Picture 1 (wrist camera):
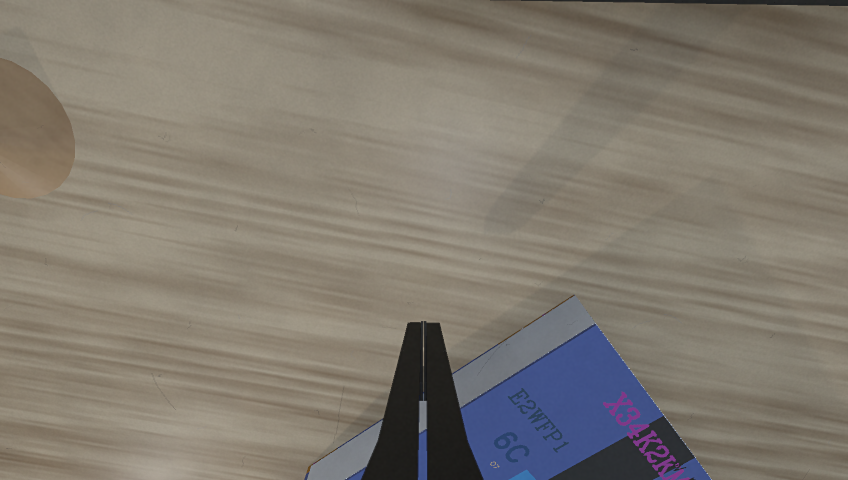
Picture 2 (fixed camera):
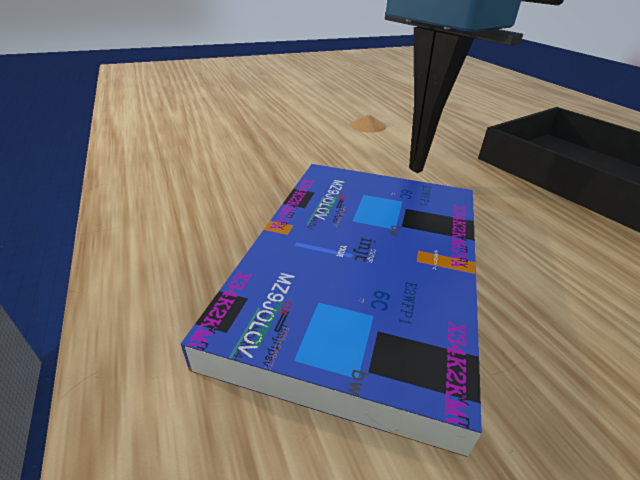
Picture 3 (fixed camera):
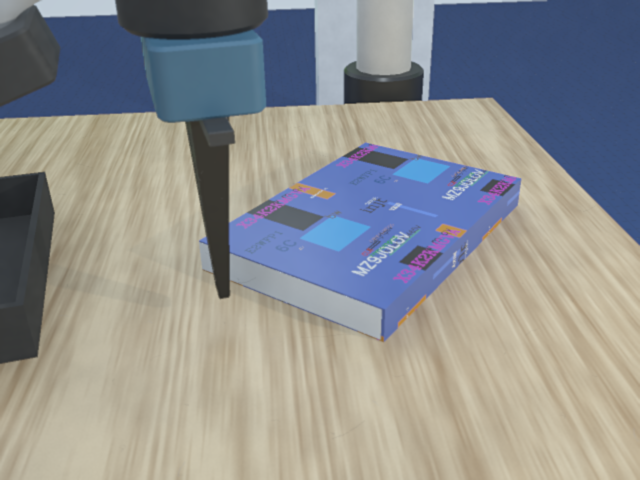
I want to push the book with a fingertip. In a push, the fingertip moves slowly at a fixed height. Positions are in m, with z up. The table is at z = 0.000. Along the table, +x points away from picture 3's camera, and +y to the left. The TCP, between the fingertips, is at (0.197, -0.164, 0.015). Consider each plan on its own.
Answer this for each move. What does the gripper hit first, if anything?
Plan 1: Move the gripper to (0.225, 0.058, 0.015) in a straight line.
The tray
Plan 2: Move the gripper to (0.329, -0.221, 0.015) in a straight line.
The book
